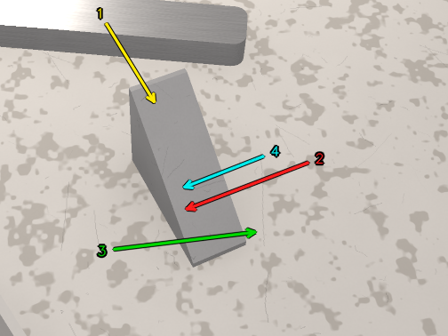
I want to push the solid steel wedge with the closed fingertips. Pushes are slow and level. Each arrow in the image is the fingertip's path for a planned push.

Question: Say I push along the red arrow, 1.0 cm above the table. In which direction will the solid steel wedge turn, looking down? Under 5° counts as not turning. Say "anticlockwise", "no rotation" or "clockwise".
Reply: clockwise
